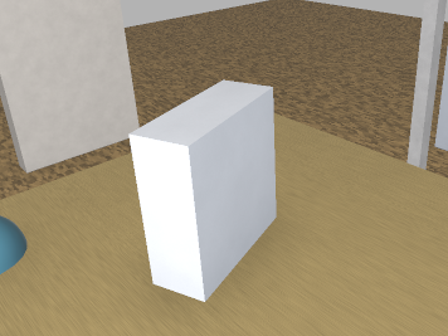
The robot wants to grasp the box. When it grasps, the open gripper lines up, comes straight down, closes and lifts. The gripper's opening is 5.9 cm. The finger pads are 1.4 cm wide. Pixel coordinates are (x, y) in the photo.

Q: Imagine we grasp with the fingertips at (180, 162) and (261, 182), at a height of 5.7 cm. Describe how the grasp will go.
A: It's held firmly, and lifts cleanly.
